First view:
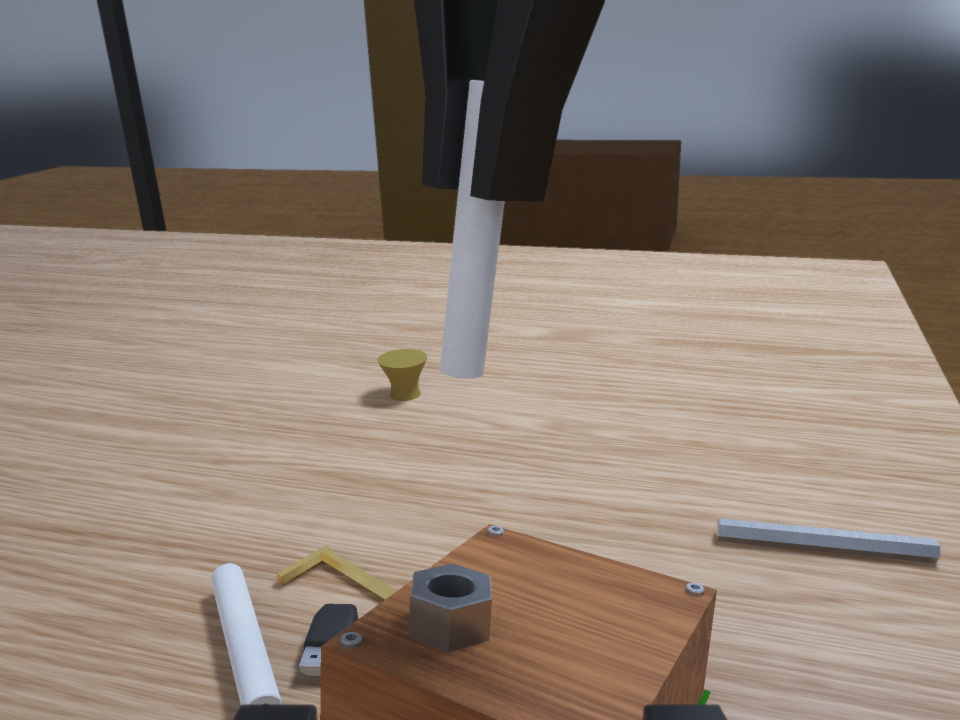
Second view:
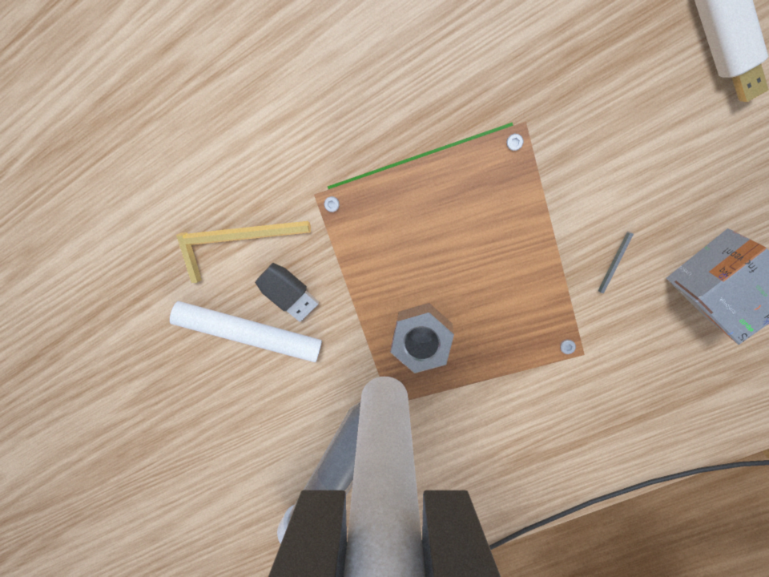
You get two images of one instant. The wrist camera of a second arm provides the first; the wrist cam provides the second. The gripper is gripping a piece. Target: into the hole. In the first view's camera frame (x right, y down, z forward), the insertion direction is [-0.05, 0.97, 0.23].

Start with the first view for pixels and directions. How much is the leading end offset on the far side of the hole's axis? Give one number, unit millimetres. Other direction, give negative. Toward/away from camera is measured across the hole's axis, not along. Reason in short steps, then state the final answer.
The first view: leading end at x=461, y=371, hole at x=451, y=584
The second view: leading end at x=384, y=397, hole at x=421, y=343
Let g be the gap along the axis, d the offset away from the first view's camera, and s the offset to the right in the first view
s ≈ -0.2 mm
In the first view it looks 55.1 mm out along the axis: 0.88 g + 0.48 d = 55.1
In the second view it looks 14.0 mm out along the axis: 0.37 g - 0.61 d - 0.71 s = 14.0
Solving: g = 56.4 mm, d = 11.5 mm
So: +11.5

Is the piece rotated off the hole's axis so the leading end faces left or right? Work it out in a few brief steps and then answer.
Leading end at x=461, y=371
30 mm back along its center line: x=474, y=261
If it were straight, that would be at x=467, y=259
The difference has a component of 6.9 px right
At about 3.87 px/mm, that's 6.9 / 3.87 = 1.8 mm
Its tail end leans asin(1.8 / 30) = 3° that way, so its leading end points left
So: left

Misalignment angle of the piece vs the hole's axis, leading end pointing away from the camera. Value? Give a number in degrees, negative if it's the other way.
+4
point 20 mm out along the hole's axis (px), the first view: x=455, y=515
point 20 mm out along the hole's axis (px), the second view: x=420, y=366
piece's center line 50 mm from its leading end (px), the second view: x=384, y=556
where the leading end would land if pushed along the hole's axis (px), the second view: x=398, y=324
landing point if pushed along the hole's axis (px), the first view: x=451, y=564
